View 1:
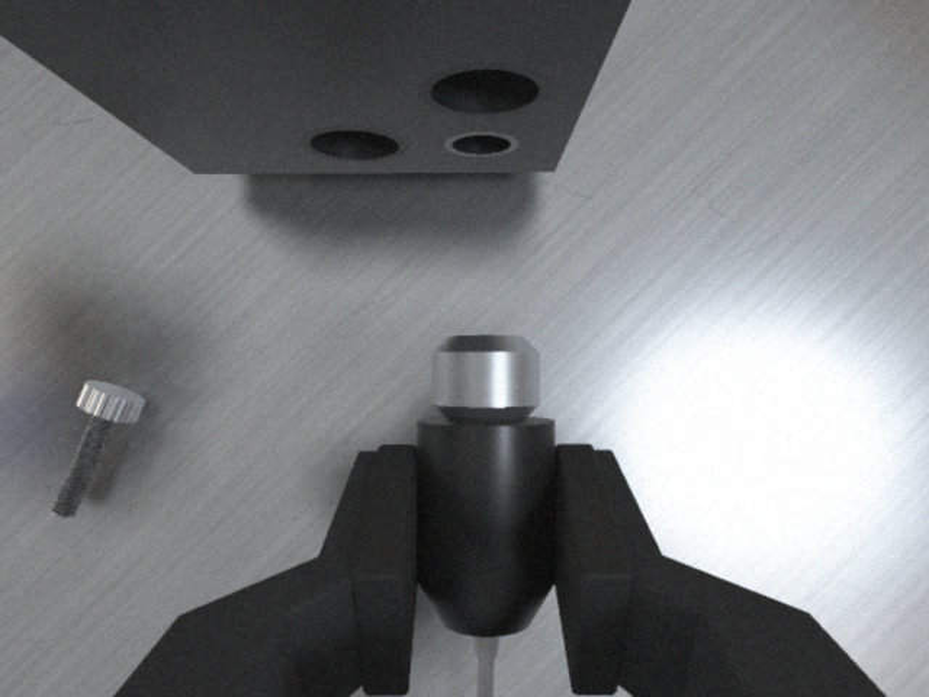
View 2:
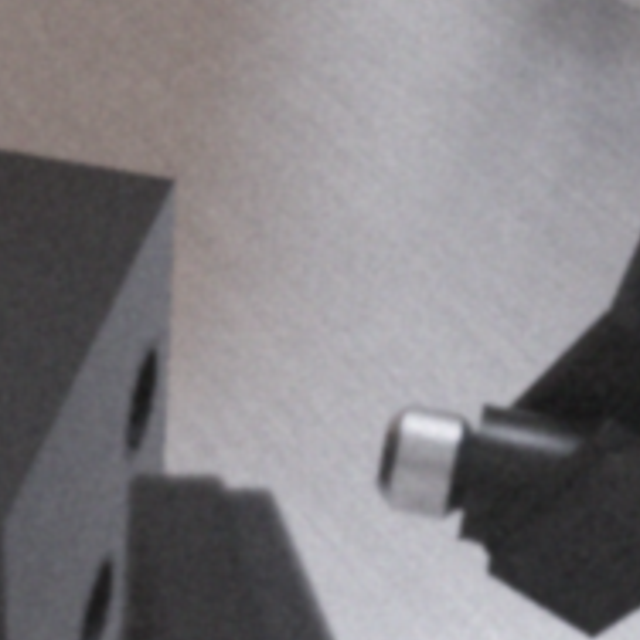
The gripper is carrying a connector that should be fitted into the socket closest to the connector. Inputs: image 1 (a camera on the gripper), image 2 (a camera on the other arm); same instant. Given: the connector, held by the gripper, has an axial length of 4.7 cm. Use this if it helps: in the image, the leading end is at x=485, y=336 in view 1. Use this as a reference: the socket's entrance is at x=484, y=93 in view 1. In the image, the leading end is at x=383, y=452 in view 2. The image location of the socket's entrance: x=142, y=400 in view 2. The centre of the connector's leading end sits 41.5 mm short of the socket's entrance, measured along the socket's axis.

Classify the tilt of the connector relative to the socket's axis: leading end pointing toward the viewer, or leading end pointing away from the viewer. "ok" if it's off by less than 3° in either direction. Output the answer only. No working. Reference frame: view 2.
ok
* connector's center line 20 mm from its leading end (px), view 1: x=485, y=456
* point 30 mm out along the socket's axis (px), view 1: x=485, y=268
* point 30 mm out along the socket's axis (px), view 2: x=314, y=437
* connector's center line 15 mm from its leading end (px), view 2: x=475, y=472
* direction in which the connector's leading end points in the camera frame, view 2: [-0.93, -0.18, 0.31]
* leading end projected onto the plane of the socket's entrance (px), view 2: x=142, y=400
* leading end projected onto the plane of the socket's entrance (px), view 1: x=484, y=93
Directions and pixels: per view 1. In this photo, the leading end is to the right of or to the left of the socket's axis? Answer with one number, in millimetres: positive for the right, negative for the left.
0.0
